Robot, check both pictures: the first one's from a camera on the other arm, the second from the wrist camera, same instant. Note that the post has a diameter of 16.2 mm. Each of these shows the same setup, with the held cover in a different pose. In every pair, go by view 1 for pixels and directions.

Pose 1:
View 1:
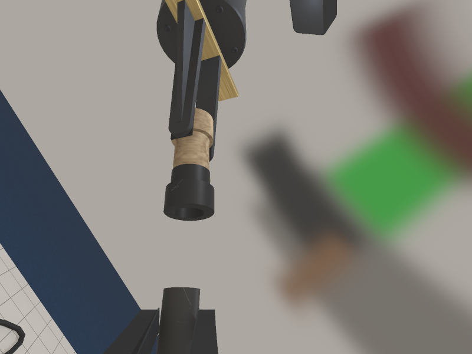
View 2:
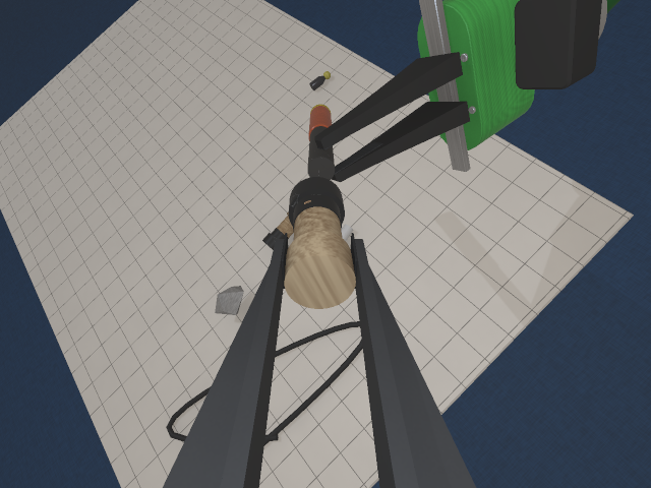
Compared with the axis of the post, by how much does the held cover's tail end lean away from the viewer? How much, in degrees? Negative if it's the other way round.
-1

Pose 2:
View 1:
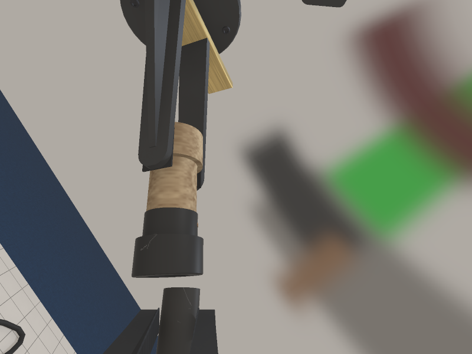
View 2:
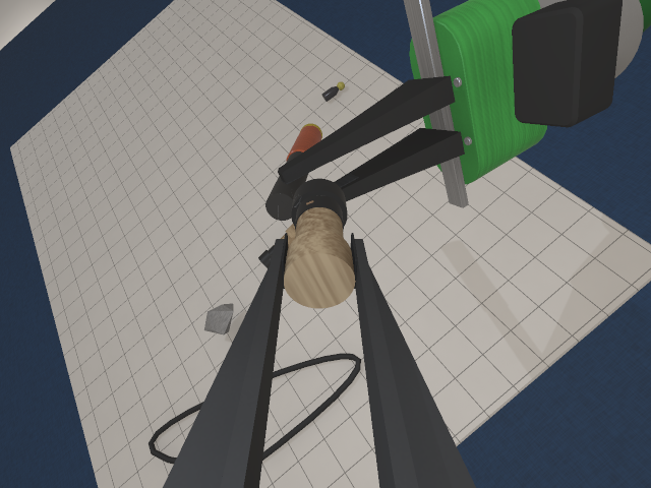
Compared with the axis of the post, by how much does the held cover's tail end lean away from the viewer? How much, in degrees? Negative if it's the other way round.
-5

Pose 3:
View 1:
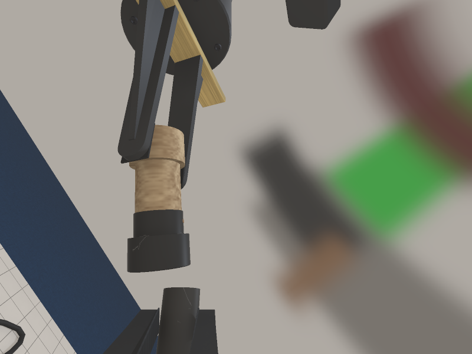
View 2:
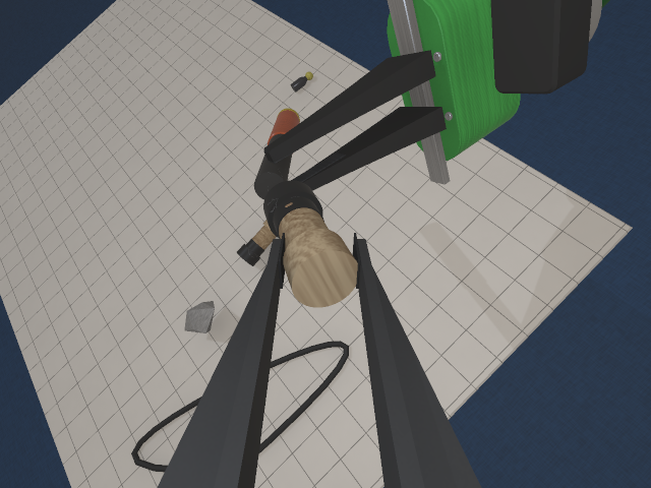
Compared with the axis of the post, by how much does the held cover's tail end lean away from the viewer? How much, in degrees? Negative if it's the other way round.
-14

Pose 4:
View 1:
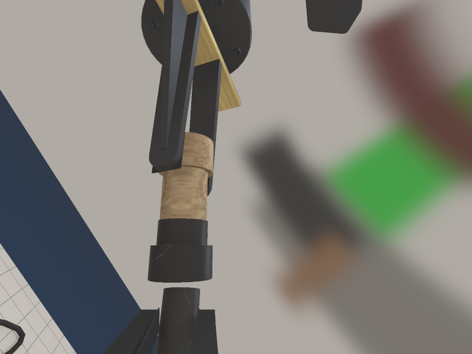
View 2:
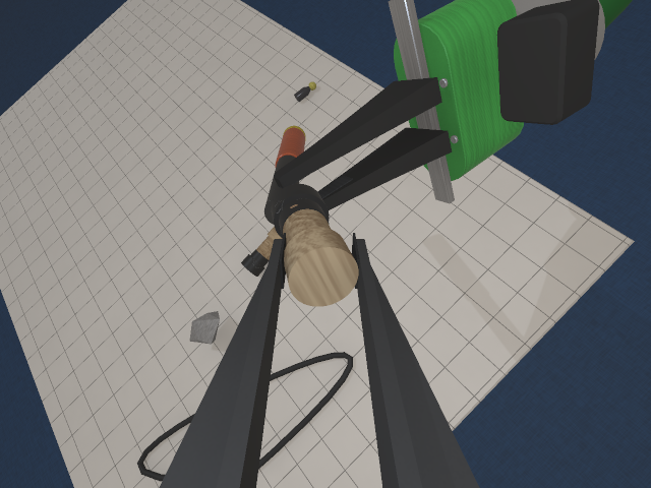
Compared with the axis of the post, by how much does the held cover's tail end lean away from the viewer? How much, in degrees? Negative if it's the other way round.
-12
